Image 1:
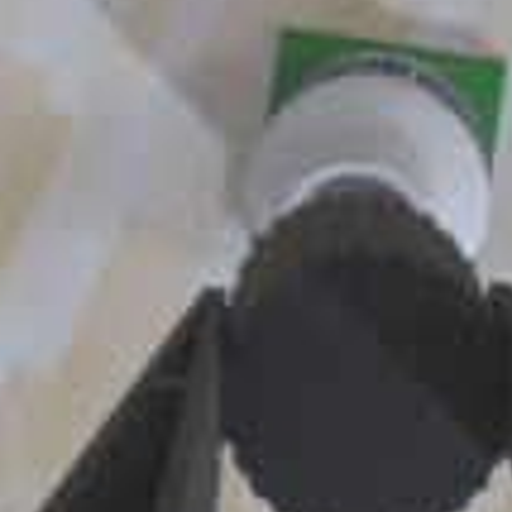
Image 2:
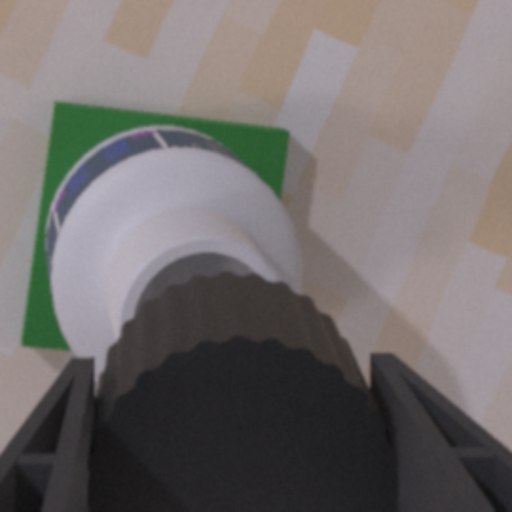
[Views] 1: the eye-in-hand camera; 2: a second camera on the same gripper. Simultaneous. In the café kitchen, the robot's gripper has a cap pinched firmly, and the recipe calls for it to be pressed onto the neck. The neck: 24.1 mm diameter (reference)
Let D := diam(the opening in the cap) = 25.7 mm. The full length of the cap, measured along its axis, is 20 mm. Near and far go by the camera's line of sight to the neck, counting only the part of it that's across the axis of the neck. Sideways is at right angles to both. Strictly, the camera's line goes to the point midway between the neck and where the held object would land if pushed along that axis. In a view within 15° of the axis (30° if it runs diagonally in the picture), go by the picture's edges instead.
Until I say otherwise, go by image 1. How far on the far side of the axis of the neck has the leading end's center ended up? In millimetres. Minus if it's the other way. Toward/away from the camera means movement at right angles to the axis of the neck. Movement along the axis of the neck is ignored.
-0.5

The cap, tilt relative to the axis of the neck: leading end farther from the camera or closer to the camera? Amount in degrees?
Farther, 2°

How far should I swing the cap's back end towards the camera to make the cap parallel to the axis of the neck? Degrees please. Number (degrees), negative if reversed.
-2

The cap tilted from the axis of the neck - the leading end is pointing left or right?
Left
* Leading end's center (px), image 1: [355, 316]
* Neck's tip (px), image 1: [356, 243]
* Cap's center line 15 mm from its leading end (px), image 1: [364, 375]
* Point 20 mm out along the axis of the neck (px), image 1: [344, 299]
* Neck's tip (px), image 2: [204, 324]
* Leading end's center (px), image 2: [229, 403]
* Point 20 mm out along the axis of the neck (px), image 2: [236, 383]
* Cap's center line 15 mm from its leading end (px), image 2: [239, 467]
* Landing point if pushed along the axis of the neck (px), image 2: [191, 326]
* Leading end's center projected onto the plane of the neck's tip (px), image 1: [369, 242]
